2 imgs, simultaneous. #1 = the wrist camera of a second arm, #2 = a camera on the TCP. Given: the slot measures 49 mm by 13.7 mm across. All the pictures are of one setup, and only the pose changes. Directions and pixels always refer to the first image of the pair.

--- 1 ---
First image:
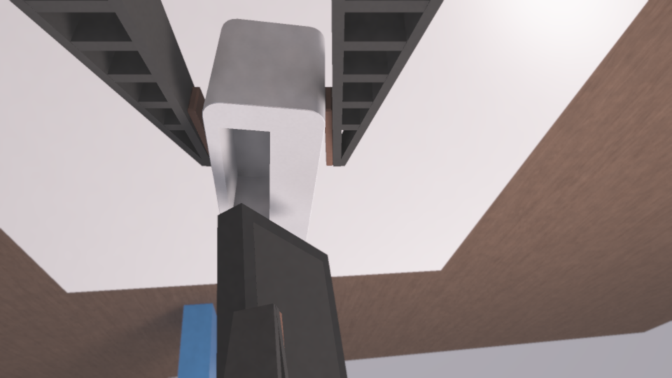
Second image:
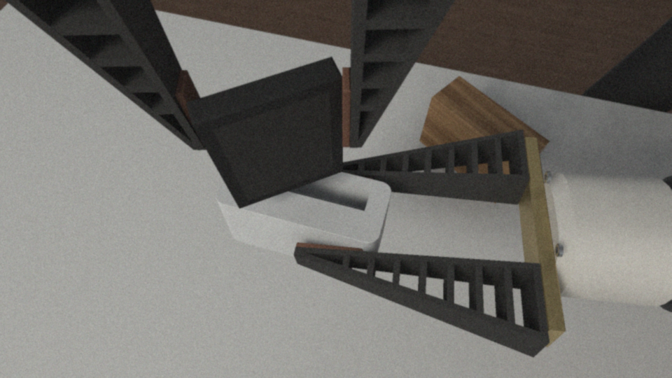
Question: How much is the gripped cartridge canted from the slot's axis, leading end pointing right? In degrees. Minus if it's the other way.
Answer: -8
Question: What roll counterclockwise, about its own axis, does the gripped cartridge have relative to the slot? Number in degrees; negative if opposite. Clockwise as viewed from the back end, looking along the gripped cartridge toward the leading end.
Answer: 38
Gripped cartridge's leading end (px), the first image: [278, 234]
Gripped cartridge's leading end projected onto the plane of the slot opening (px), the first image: [281, 197]
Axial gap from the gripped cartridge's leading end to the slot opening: 14 mm

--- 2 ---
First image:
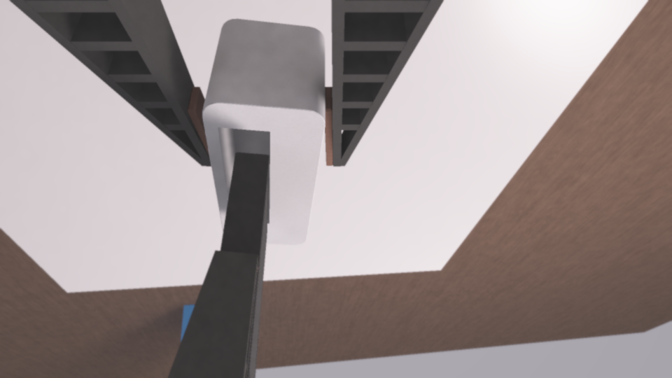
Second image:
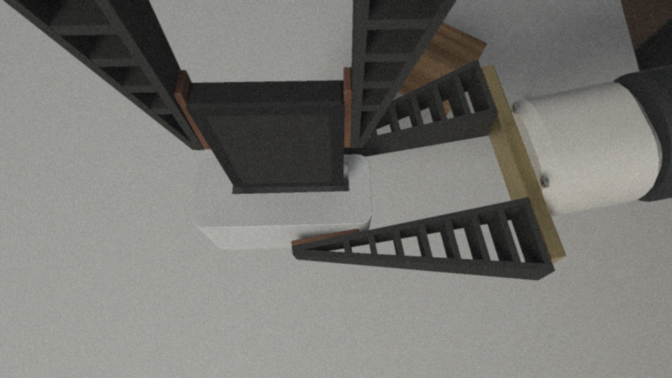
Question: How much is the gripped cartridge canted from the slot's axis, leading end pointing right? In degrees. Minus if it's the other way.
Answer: 0
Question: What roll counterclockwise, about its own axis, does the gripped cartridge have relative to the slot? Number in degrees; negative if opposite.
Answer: -1
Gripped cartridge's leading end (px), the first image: [253, 197]
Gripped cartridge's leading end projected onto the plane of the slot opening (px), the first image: [255, 183]
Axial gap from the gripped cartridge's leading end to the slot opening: 5 mm

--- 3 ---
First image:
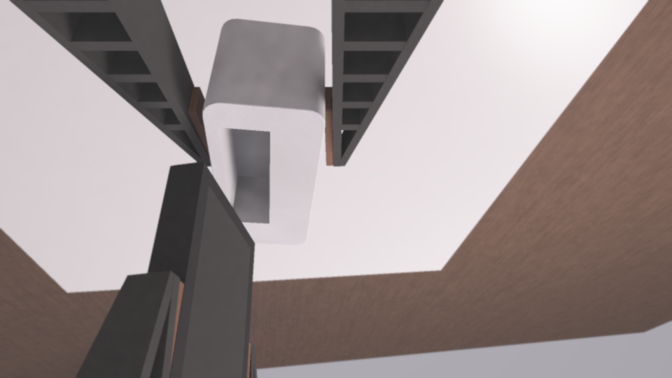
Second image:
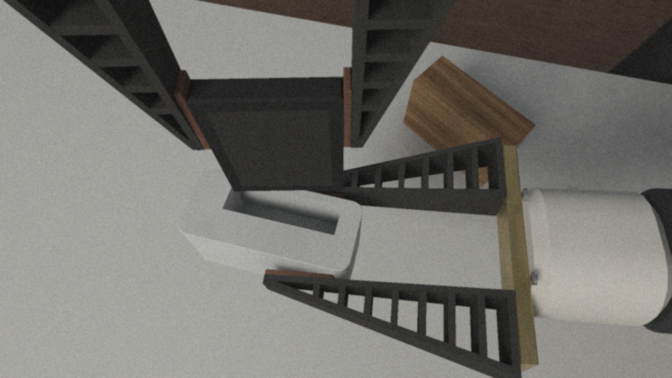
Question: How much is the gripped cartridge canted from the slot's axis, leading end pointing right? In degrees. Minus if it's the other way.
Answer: -2
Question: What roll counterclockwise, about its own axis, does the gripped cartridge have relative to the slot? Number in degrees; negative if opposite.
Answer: 15
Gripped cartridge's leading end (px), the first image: [219, 207]
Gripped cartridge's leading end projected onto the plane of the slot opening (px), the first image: [224, 177]
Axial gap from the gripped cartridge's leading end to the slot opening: 11 mm

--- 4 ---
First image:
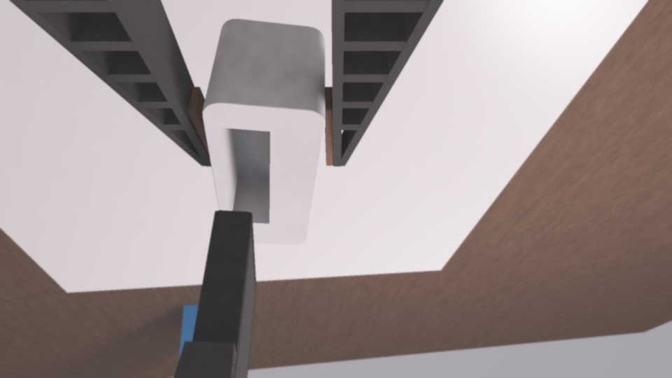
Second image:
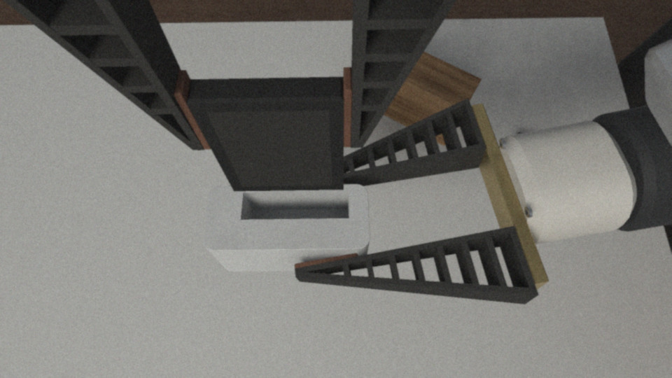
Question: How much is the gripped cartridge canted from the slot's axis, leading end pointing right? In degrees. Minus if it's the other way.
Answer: 0
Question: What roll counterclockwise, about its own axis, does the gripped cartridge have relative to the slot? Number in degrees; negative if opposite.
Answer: 0
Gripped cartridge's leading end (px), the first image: [239, 250]
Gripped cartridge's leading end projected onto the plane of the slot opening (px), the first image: [247, 183]
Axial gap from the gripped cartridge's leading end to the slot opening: 23 mm
